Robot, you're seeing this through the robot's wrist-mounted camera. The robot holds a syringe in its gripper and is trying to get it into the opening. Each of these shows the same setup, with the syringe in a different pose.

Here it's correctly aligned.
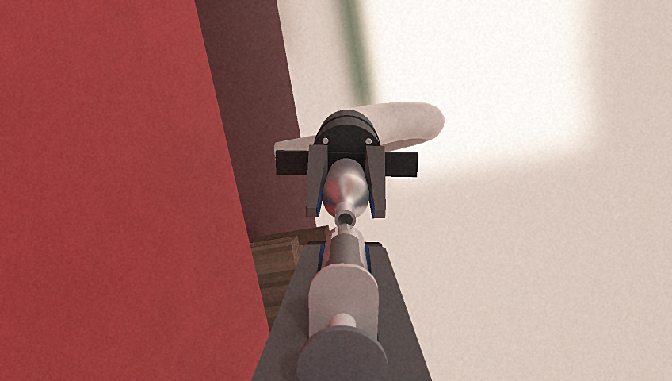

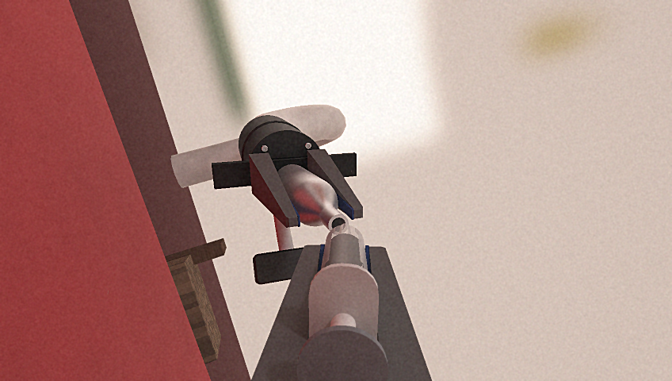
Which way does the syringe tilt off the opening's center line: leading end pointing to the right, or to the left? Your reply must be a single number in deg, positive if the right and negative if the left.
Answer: 19.3
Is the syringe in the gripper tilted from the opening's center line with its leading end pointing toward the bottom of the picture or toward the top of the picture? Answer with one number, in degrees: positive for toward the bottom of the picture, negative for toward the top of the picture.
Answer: -0.9
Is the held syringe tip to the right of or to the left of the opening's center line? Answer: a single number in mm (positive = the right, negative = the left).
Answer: -0.9
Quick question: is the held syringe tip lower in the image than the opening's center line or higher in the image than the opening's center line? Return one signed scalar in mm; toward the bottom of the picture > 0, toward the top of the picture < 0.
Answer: -1.9
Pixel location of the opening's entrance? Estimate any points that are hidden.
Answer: [338, 224]
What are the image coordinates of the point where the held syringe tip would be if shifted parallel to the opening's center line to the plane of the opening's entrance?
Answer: [336, 220]

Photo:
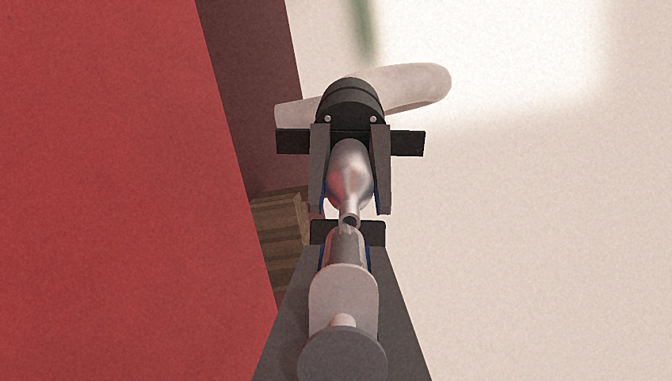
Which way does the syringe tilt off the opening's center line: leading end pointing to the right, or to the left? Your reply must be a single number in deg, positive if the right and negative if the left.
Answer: -0.2
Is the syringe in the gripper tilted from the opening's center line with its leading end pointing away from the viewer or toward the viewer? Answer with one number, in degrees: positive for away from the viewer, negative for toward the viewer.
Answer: 7.6
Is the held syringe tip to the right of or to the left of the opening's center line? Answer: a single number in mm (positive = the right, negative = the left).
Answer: -1.8
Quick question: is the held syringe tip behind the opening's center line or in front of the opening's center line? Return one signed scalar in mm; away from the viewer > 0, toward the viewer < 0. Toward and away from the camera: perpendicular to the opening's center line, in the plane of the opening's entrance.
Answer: 0.0
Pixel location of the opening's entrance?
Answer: [349, 222]
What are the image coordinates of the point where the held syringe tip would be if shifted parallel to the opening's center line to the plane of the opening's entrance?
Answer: [345, 222]

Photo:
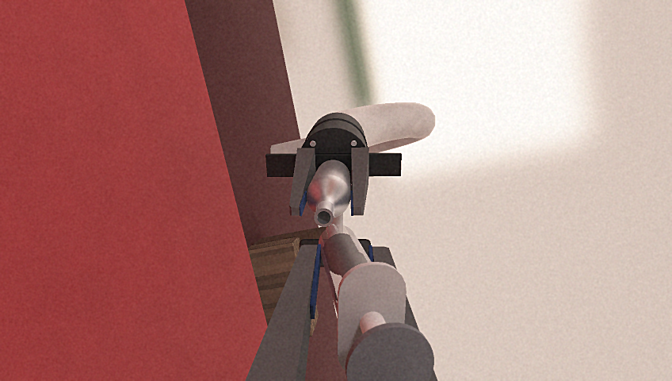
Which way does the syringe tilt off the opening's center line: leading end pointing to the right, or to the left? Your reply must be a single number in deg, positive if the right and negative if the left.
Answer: -10.1
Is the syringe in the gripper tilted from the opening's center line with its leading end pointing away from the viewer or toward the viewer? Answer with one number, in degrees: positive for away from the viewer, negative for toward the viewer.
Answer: 2.0
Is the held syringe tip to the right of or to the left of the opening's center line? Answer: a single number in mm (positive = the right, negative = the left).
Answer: 4.2
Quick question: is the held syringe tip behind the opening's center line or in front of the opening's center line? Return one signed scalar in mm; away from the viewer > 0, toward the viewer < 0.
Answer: -3.9
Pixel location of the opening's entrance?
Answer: [323, 217]
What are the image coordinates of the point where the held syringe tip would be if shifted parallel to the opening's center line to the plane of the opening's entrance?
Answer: [333, 211]

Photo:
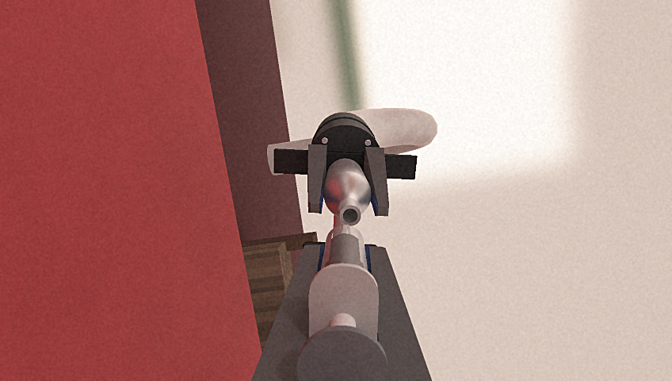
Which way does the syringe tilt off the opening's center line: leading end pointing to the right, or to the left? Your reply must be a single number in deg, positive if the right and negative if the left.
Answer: 1.7
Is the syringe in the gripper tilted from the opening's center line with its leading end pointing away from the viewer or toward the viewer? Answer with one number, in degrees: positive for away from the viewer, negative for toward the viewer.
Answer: -1.0
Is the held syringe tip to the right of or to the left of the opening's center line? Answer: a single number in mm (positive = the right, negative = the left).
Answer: -2.8
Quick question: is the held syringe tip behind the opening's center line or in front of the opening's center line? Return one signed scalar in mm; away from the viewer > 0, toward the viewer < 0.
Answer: 2.3
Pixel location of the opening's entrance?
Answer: [350, 215]
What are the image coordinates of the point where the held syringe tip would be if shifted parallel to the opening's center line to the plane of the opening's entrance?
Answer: [344, 221]

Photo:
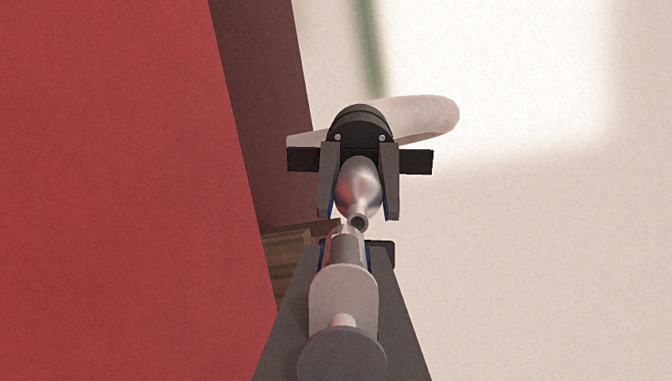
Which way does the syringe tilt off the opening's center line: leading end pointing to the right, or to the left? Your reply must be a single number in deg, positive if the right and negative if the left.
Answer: -1.9
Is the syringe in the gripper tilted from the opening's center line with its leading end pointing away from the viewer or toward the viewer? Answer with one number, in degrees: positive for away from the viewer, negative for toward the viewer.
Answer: 1.5
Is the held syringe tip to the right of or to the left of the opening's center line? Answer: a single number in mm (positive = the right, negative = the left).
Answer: -5.2
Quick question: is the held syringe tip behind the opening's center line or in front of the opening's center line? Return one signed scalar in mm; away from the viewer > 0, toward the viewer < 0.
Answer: 0.3
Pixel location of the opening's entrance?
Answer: [357, 223]
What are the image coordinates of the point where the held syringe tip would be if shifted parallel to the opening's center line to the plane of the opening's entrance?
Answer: [345, 223]

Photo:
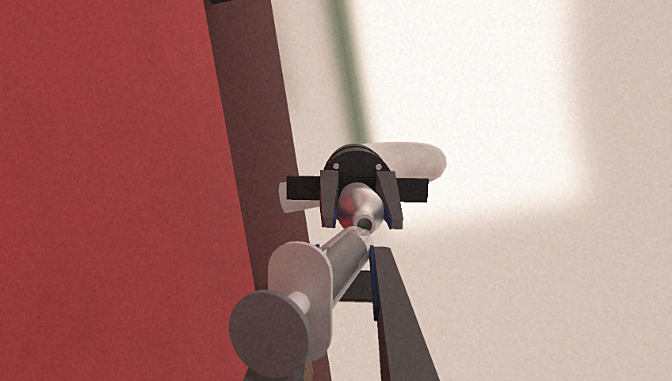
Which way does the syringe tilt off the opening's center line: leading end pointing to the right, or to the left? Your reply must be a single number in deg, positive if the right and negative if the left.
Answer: 15.9
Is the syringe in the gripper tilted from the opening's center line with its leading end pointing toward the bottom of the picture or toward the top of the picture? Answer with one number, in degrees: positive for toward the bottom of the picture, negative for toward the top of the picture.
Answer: -2.7
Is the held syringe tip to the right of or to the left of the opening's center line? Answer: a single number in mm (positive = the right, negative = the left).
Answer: -0.3
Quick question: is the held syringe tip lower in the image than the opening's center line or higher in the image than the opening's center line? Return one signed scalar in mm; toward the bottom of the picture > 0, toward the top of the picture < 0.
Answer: 2.1
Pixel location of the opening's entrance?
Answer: [364, 225]
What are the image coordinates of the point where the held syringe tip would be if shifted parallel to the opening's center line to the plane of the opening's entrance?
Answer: [364, 230]

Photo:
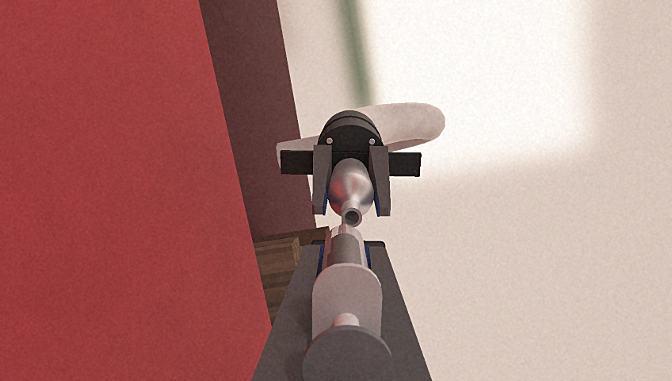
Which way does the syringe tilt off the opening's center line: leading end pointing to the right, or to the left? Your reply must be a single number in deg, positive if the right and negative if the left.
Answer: -1.1
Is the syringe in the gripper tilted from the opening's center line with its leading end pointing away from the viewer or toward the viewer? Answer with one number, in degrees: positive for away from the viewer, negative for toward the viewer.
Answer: -0.1
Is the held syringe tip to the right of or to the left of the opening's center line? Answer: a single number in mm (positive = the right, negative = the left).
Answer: -3.6
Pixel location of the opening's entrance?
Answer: [351, 217]
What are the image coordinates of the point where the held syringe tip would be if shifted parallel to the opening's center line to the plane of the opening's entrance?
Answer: [344, 217]
